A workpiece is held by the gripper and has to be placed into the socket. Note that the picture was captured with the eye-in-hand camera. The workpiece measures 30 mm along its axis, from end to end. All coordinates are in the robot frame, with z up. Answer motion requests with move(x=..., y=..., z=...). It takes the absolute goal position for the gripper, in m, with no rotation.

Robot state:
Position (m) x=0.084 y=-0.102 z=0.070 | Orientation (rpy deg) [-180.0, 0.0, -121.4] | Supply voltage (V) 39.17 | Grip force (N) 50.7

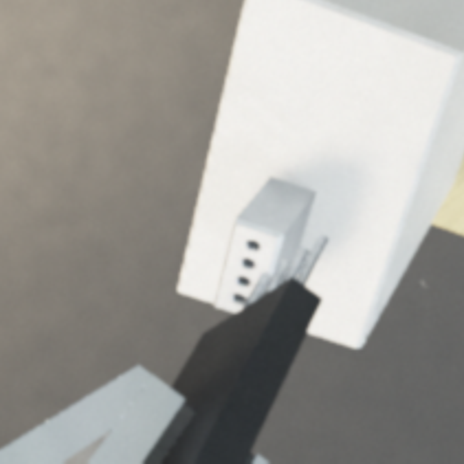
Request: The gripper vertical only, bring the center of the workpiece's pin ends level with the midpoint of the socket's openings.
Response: move(x=0.084, y=-0.102, z=0.068)
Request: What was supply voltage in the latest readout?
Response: 39.17 V
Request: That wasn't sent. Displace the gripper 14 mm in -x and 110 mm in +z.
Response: move(x=0.070, y=-0.102, z=0.180)
